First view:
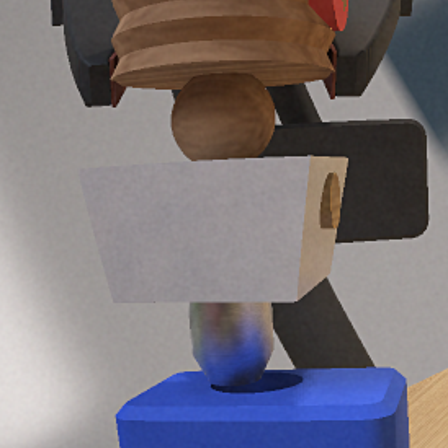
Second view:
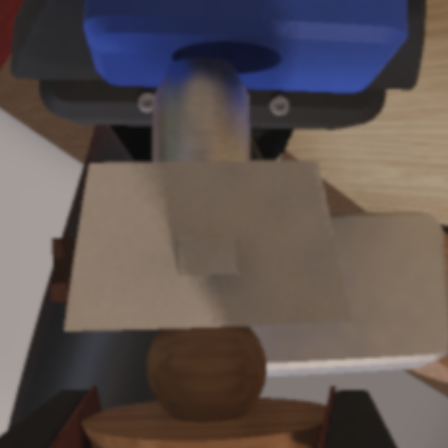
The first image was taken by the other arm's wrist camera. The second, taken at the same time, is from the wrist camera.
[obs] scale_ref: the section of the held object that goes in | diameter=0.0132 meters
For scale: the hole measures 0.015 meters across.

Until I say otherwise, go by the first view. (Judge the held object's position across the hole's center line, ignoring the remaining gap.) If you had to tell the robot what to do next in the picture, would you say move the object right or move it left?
I'd say move it right.
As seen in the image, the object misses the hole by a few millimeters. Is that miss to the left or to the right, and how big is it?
To the left, 3.4 mm
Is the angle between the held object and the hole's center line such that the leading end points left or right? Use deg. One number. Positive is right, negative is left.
-1
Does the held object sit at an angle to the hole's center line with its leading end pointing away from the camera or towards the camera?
Away
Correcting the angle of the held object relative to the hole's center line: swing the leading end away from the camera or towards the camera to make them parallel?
Towards
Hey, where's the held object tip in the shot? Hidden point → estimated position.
[235, 378]
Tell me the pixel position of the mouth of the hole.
[256, 382]
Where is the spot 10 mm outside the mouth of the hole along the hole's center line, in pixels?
[252, 320]
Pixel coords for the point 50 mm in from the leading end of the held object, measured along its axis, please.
[223, 59]
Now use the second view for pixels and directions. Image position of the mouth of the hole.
[226, 58]
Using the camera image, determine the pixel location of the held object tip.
[201, 64]
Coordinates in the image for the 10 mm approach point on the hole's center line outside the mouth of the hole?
[224, 130]
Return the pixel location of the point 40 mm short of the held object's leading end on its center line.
[206, 362]
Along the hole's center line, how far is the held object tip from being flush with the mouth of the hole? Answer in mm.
0.8 mm
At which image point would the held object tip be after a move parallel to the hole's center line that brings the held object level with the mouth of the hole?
[201, 59]
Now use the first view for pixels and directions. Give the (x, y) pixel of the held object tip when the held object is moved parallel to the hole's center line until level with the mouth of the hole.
[235, 383]
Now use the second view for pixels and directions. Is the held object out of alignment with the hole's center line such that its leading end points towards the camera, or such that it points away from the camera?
Towards
